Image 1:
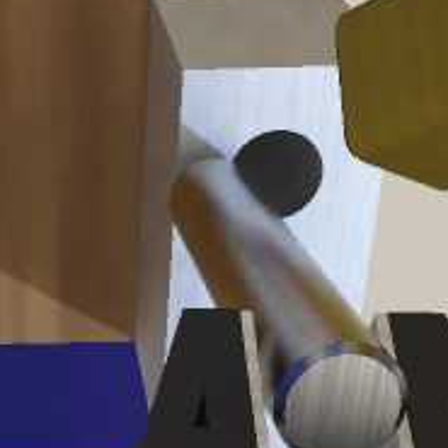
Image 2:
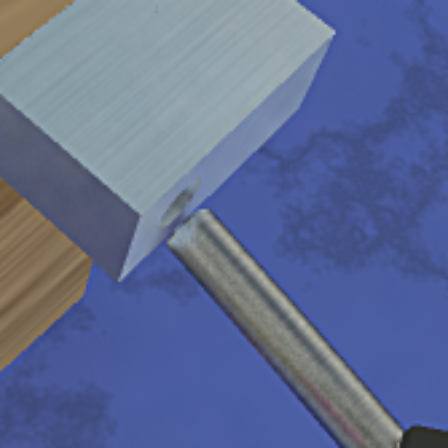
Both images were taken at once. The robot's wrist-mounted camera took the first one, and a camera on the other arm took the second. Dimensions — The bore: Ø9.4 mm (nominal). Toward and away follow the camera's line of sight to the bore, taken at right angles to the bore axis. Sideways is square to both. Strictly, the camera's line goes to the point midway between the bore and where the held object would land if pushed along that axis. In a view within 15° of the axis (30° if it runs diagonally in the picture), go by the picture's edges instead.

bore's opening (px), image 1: (275, 176)
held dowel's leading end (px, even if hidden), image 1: (210, 199)
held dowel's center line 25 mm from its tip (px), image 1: (255, 271)
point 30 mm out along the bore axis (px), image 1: (340, 310)
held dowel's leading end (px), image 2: (186, 226)
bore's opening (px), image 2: (179, 204)
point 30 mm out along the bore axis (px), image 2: (343, 347)
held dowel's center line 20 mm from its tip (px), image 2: (278, 329)
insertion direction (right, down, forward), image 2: [-0.70, -0.64, 0.33]
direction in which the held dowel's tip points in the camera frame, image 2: [-0.59, -0.71, 0.38]
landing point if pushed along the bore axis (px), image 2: (178, 219)
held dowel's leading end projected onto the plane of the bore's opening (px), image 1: (207, 193)
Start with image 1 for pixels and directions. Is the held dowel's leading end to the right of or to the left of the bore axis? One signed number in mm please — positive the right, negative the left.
-7
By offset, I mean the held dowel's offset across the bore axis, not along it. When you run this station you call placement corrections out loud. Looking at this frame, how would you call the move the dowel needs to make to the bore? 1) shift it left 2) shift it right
2
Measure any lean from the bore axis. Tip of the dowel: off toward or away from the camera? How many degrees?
Away, 7.4°
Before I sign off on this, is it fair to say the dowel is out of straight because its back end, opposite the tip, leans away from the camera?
No
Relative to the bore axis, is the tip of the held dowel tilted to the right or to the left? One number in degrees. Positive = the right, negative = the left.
-3.7
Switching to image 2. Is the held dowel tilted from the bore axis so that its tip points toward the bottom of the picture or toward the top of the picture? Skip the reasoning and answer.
up
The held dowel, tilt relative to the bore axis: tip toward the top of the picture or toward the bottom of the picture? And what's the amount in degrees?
7.1 degrees up
